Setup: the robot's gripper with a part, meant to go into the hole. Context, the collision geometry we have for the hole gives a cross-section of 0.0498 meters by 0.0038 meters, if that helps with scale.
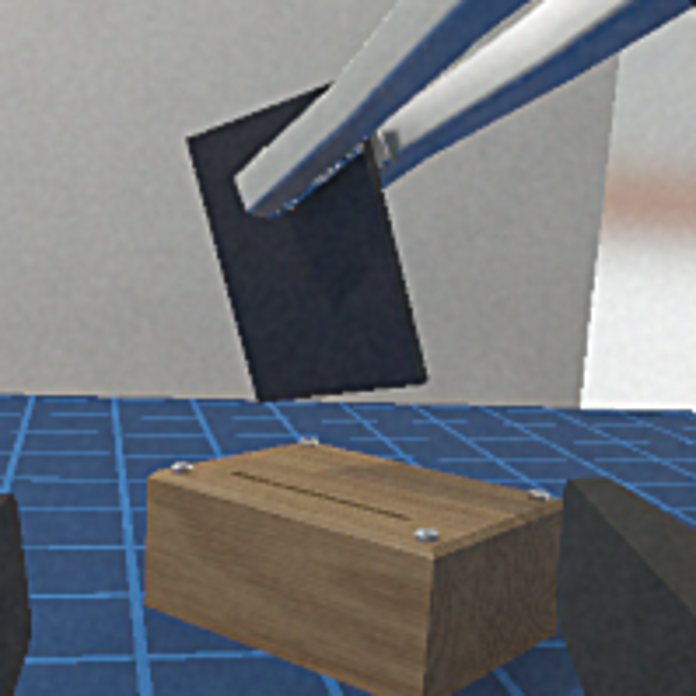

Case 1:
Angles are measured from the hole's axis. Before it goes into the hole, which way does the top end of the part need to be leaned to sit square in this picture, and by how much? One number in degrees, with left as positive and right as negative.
-17.9°
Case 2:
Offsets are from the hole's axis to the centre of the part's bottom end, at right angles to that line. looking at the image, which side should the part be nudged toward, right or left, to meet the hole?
left
